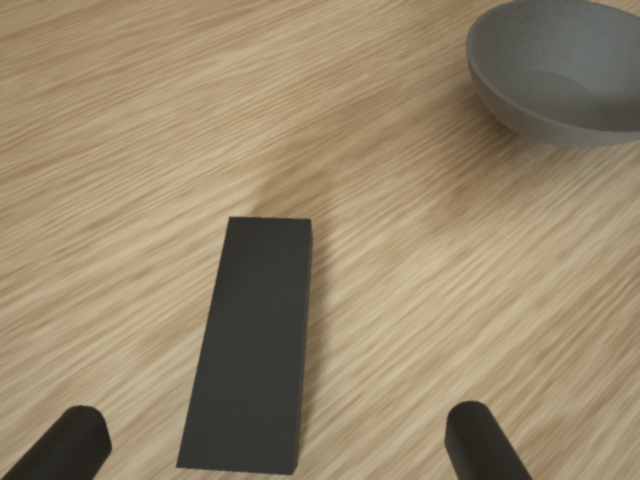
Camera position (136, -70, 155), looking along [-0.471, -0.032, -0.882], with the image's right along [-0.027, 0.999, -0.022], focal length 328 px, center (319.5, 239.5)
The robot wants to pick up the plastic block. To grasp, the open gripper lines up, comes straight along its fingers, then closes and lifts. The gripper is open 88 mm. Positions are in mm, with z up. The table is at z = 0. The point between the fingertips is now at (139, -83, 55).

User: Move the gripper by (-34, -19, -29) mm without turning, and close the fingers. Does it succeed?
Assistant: No

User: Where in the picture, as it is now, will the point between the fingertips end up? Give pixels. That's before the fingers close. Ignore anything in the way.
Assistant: (247, 323)

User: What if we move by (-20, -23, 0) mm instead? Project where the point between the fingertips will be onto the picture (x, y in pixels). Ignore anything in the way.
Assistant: (204, 345)
